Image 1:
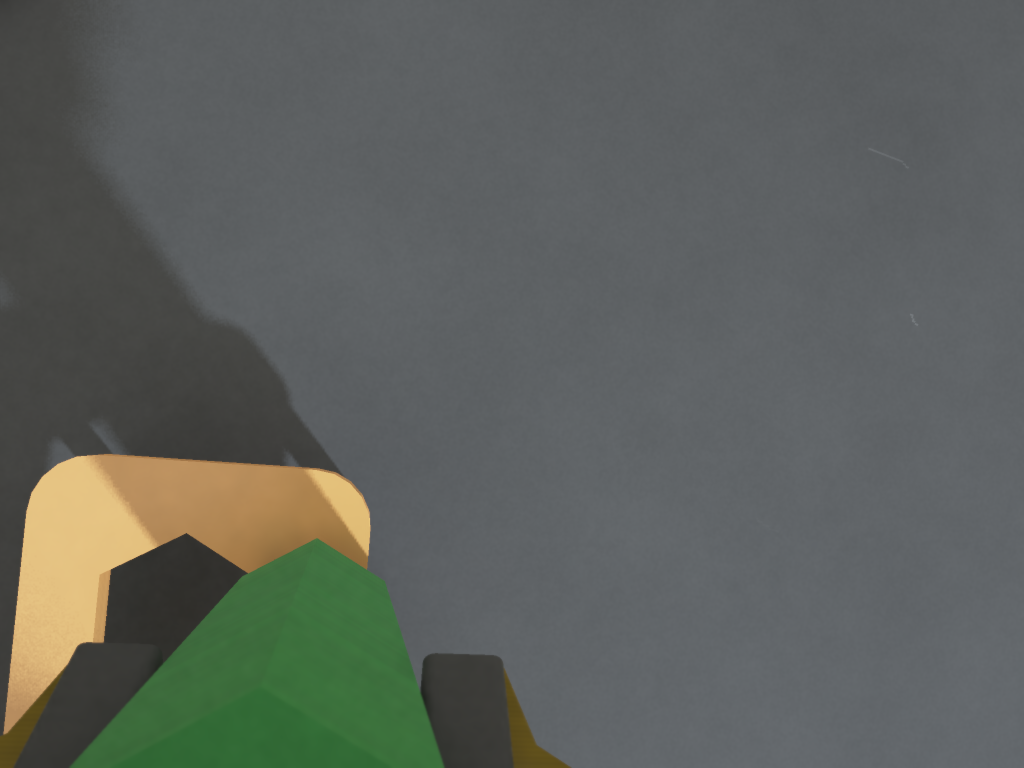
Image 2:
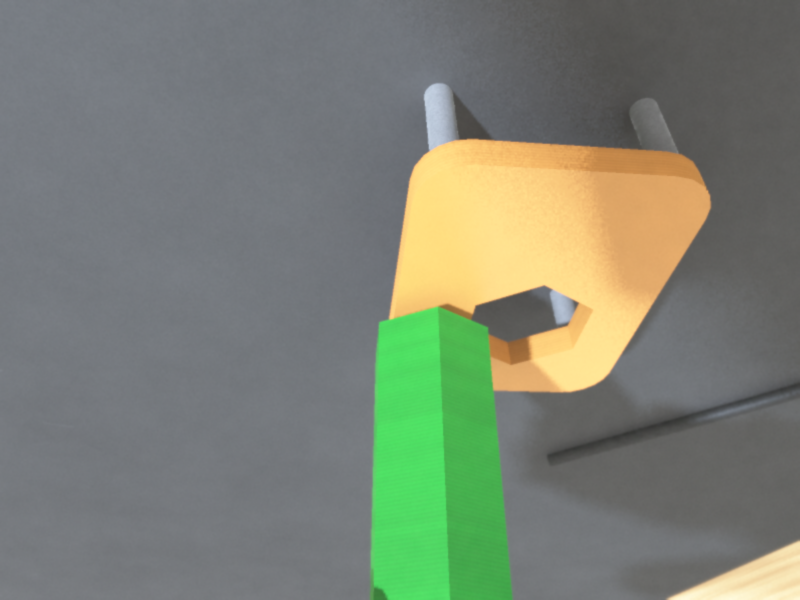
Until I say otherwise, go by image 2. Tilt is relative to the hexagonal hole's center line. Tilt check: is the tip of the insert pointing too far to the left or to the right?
right

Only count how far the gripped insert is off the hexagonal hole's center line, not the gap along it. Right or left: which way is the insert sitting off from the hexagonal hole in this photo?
left

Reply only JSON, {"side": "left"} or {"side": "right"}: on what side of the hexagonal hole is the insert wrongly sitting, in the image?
{"side": "left"}

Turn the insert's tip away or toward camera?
away

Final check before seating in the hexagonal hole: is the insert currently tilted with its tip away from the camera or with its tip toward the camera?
It is tilted with its tip 2° toward the camera.

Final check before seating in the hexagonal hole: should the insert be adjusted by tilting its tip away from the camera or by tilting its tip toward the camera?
It should be adjusted by tilting its tip 2° away from the camera.
